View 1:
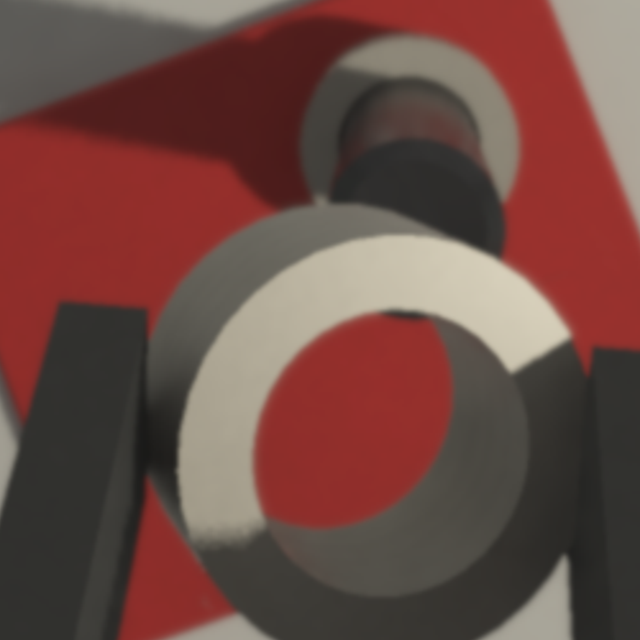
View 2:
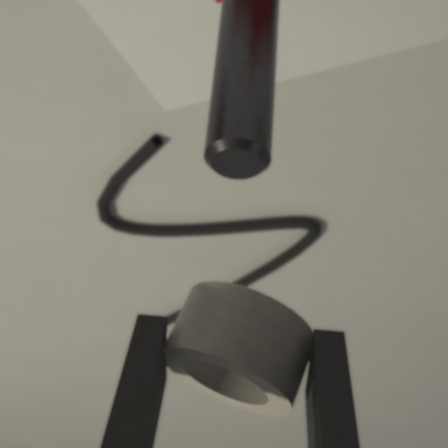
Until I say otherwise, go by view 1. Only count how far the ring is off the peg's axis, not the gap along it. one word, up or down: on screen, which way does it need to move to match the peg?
up

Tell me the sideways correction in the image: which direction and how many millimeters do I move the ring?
Right, 4.5 mm

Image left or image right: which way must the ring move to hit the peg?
Image right

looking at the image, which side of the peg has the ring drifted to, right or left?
left

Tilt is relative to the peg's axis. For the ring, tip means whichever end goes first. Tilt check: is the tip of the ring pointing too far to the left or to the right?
left
